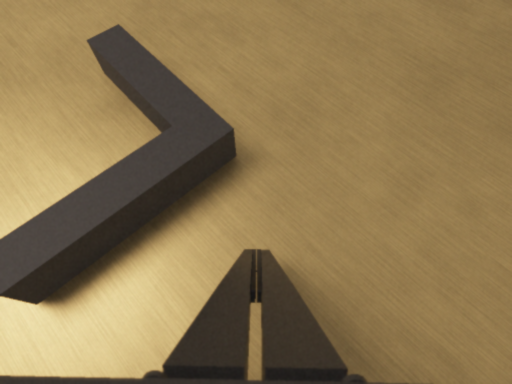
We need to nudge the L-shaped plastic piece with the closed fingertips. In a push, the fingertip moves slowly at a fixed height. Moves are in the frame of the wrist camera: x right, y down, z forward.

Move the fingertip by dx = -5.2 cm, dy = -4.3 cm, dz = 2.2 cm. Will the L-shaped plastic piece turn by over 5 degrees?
No.
